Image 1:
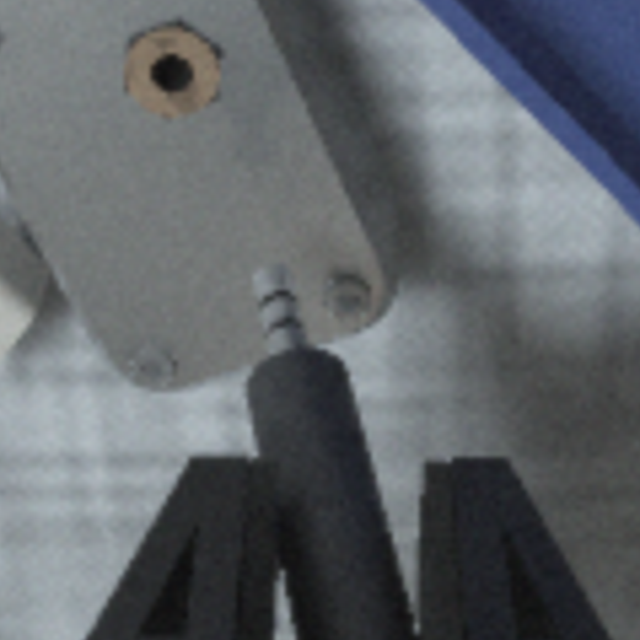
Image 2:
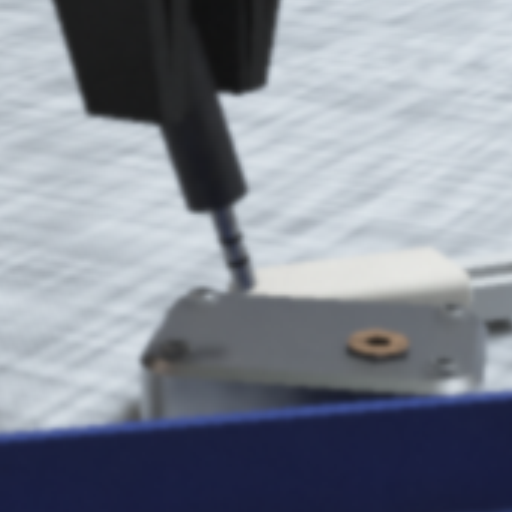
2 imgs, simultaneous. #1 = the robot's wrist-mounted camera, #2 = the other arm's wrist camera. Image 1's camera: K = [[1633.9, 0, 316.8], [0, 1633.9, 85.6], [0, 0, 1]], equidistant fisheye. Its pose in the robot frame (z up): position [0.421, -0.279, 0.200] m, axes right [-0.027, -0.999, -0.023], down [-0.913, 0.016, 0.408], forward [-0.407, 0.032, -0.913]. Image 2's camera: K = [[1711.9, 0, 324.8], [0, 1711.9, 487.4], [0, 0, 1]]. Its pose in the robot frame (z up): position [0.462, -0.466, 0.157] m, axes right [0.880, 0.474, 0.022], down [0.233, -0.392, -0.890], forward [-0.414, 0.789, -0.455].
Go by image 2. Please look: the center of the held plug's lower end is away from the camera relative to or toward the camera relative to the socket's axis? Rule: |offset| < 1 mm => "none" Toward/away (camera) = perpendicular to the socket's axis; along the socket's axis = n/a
none
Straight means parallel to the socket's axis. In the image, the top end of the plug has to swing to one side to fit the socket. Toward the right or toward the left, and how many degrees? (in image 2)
Toward the right, 17°
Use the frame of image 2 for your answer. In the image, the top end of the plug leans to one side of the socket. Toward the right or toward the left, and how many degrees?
Toward the left, 17°
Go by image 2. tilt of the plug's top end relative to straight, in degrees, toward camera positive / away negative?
+4°
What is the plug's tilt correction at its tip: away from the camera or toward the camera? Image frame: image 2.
The tip needs 4° toward the camera.
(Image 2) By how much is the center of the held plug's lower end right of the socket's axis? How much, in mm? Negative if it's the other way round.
-18.8
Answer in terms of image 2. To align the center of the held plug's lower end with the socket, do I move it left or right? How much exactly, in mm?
18.8 mm right
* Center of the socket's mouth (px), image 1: (171, 73)
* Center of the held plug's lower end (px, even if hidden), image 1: (271, 272)
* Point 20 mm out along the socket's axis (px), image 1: (146, 173)
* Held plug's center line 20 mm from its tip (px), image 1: (309, 436)
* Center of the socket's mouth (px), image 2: (378, 341)
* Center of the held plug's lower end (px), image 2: (247, 289)
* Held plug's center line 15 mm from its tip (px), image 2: (215, 192)
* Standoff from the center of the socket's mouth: 7.5 mm
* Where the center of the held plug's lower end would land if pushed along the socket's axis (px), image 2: (247, 338)
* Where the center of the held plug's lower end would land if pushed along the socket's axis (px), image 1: (275, 232)
